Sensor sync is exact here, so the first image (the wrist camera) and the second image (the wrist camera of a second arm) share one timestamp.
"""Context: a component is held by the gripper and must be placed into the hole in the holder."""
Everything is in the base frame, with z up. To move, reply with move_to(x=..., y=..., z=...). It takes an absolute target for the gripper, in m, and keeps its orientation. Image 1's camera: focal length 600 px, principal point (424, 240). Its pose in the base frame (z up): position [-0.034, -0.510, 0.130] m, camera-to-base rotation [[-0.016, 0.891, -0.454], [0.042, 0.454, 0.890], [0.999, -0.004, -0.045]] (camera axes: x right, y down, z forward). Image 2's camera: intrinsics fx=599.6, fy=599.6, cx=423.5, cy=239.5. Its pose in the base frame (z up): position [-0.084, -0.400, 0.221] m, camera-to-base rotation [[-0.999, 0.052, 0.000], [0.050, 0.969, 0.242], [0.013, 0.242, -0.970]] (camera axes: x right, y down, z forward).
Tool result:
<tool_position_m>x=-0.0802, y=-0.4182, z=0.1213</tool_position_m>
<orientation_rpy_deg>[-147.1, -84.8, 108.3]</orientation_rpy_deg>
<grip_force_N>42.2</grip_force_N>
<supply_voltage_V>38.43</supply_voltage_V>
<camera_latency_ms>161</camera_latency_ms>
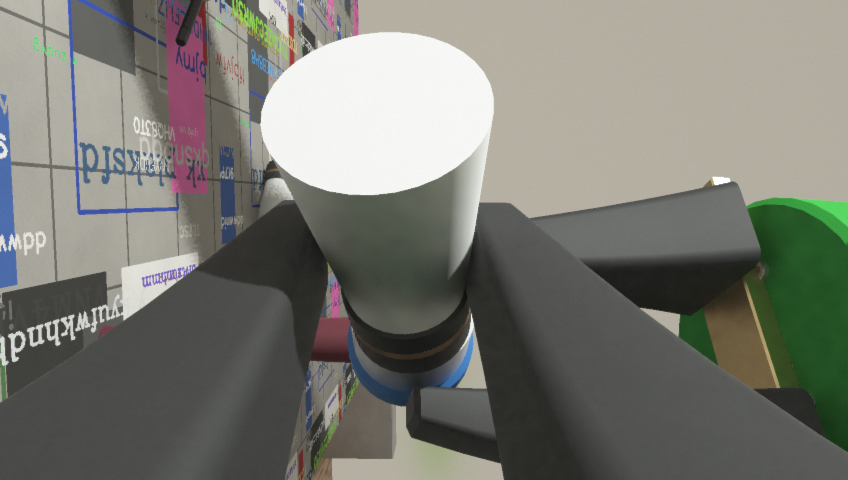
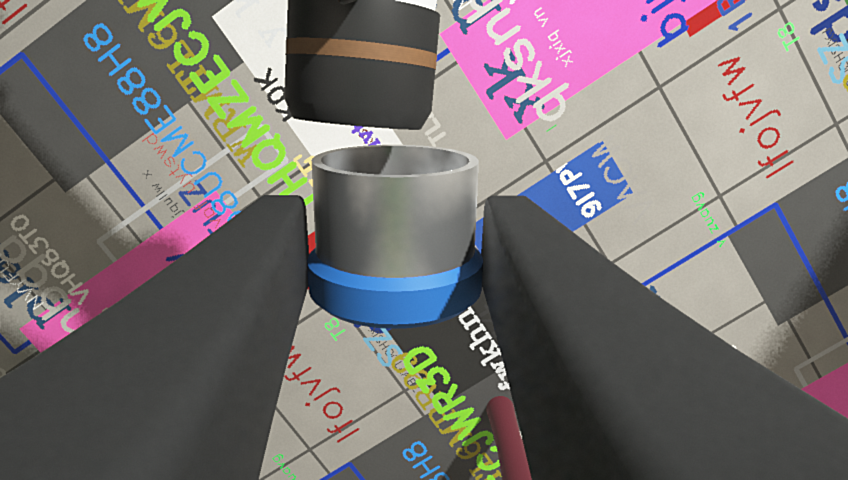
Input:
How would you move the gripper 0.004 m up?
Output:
move_to(x=-0.0802, y=-0.4182, z=0.1253)

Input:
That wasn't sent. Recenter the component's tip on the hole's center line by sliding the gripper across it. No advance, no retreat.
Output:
move_to(x=-0.0862, y=-0.4178, z=0.1212)
